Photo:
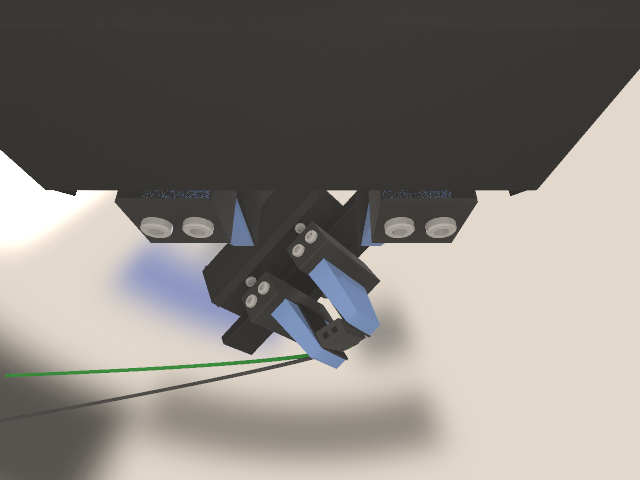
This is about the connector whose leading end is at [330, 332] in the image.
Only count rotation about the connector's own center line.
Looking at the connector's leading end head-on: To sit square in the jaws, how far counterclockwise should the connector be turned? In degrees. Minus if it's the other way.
+14
